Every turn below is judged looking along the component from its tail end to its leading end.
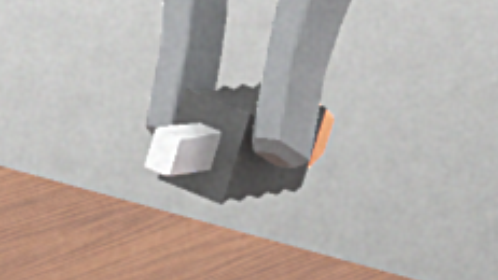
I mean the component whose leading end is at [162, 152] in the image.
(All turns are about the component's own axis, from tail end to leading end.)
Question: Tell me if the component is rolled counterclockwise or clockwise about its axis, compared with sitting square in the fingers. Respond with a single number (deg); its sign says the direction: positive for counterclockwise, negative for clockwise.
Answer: 15
